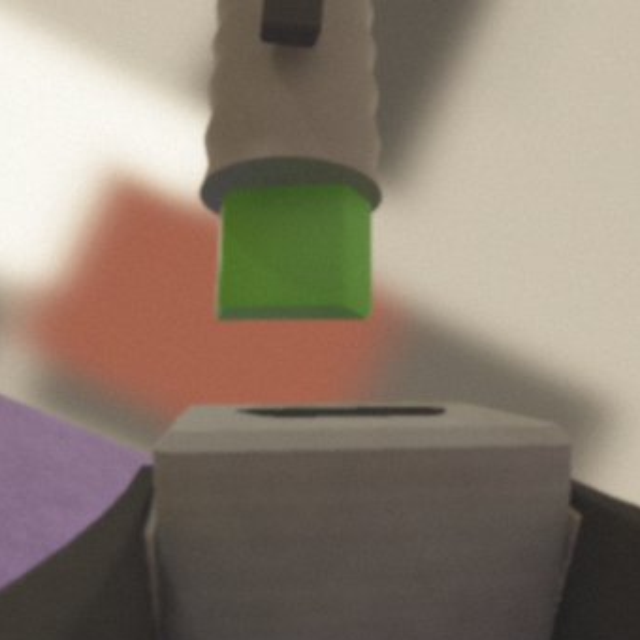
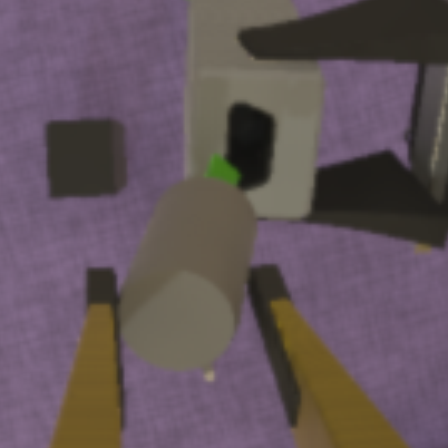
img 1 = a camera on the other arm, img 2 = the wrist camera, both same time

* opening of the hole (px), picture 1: (348, 411)
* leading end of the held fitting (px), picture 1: (286, 313)
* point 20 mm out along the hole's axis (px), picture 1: (345, 237)
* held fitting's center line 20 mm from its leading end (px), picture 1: (290, 173)
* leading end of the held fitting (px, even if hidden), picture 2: (213, 194)
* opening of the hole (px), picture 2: (249, 149)
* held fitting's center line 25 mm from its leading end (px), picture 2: (198, 245)
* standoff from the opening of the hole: 11.9 mm
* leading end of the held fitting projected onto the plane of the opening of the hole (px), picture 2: (212, 170)
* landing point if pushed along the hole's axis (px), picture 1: (288, 406)
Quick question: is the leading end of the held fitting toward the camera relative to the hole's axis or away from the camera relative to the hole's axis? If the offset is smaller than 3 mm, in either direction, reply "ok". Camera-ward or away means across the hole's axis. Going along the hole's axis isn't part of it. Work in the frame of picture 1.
away
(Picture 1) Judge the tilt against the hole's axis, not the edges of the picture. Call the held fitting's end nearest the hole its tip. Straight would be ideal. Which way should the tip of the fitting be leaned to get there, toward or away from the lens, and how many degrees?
Away from the lens, 10°
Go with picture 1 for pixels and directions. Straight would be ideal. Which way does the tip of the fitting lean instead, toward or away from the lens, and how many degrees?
Toward the lens, 10°
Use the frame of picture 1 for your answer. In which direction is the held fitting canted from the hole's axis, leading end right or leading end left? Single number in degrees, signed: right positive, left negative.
-2
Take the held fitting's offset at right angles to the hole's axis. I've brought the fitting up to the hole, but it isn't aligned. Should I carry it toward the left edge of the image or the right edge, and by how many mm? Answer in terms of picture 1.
The right edge, 7.3 mm
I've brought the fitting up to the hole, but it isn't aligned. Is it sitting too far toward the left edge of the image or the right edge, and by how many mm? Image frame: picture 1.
The left edge, 7.3 mm
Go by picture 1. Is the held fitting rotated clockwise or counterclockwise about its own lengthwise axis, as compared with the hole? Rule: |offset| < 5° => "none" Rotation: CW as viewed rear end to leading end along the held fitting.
clockwise
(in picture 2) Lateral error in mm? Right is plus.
-9.8 mm
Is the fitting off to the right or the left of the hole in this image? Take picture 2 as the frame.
The left
